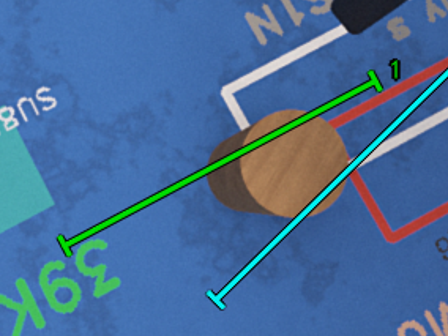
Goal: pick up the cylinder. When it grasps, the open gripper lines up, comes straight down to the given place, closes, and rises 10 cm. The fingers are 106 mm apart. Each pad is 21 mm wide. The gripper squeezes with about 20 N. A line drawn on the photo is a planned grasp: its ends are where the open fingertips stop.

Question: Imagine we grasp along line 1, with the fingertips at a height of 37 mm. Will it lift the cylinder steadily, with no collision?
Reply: Yes.
